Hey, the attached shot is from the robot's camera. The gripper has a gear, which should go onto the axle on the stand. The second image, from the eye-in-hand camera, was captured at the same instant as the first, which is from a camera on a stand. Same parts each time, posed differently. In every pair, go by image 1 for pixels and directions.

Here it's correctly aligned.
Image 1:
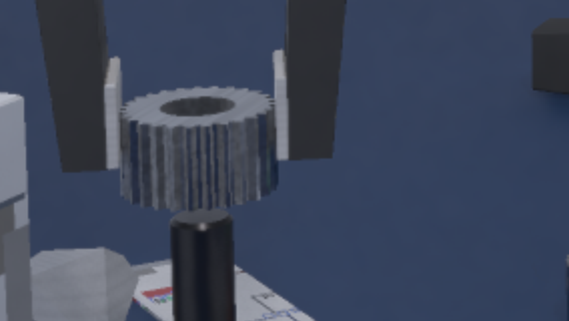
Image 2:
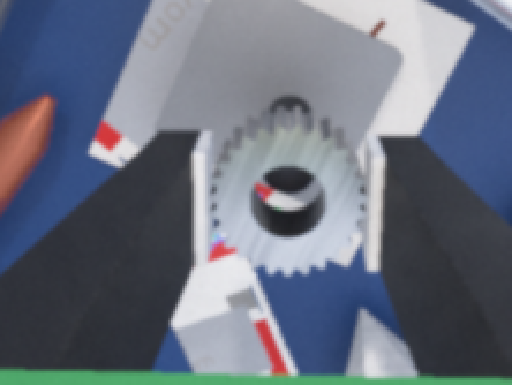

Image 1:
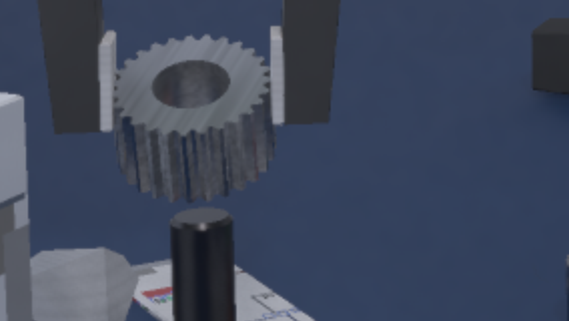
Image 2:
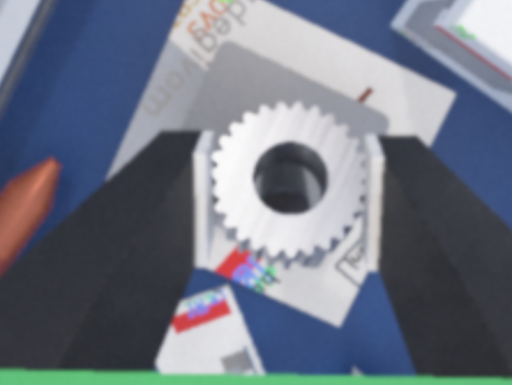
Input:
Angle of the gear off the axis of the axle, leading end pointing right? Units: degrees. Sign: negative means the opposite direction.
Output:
2.7

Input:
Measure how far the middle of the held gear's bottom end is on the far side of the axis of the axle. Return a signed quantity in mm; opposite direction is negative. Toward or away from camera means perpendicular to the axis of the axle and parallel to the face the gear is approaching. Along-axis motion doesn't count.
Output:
-7

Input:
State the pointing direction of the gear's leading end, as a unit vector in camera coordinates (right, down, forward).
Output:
[-0.03, 0.85, 0.53]

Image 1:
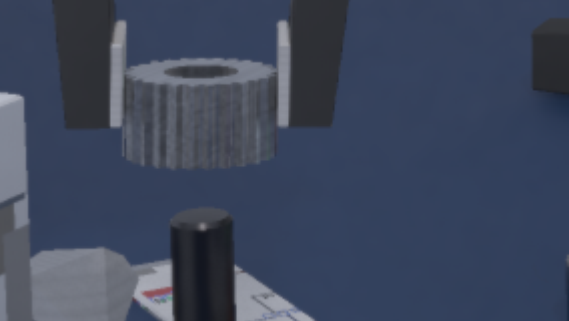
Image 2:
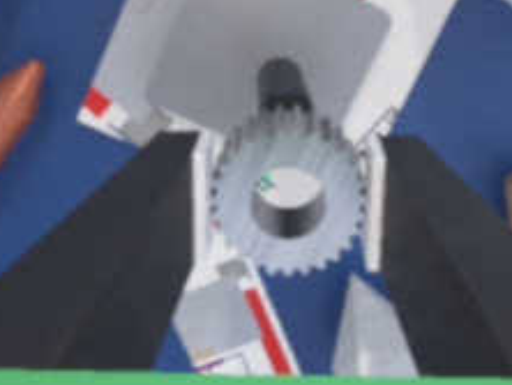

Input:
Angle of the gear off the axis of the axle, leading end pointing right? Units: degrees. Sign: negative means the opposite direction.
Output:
-2.4

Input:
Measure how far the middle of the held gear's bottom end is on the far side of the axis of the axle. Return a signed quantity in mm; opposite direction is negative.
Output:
11

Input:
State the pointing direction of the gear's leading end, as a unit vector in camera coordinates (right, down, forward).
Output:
[-0.02, 1.00, 0.07]
